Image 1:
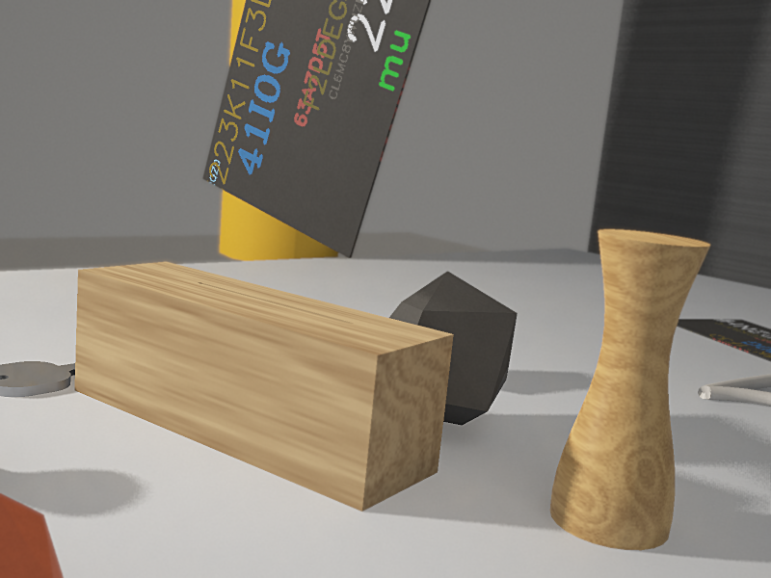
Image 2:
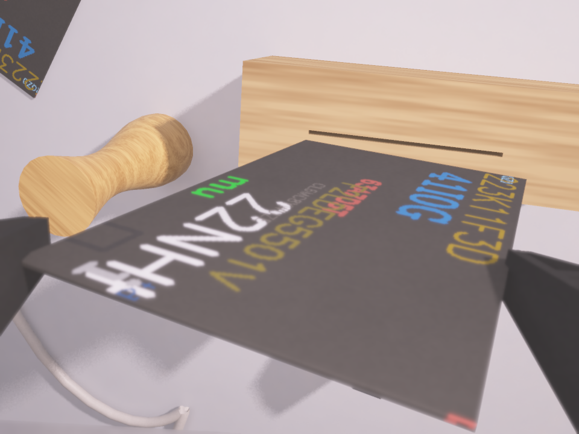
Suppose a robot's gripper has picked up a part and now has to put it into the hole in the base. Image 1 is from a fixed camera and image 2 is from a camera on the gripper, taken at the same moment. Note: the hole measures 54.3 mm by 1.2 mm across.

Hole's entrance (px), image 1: (270, 301)
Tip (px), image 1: (272, 216)
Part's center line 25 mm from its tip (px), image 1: (298, 122)
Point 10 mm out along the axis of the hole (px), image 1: (273, 264)
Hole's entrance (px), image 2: (402, 143)
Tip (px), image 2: (407, 159)
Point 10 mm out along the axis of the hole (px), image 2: (402, 150)
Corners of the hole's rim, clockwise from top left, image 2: (312, 130), (499, 152), (498, 156), (311, 134)
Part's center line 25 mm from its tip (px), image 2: (376, 184)
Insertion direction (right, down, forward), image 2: [0.21, -0.33, 0.92]
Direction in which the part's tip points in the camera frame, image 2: [0.44, -0.30, 0.85]
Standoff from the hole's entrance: 22.3 mm
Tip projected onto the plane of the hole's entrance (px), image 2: (406, 141)
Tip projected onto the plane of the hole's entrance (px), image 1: (266, 301)
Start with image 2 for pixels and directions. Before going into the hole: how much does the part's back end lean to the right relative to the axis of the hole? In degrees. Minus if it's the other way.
-14
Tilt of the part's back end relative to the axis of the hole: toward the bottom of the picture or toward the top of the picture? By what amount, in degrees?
1 degree up
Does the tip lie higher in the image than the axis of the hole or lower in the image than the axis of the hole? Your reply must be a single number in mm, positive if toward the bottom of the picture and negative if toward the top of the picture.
-0.5
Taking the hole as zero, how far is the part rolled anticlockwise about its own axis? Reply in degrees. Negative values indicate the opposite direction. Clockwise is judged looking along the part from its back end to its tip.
0
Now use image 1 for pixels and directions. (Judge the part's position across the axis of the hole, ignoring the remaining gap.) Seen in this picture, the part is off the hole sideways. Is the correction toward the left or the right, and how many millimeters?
Toward the right, 1.2 mm
